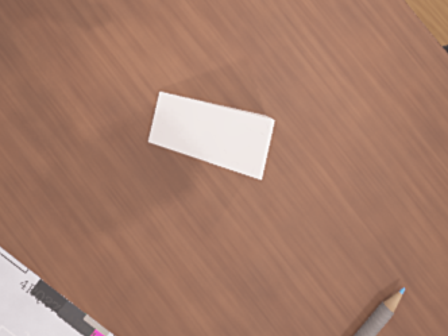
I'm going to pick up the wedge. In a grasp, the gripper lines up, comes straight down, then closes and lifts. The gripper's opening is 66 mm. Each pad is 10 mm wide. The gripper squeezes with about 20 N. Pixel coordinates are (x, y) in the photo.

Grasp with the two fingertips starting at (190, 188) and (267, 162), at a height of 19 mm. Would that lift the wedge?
No
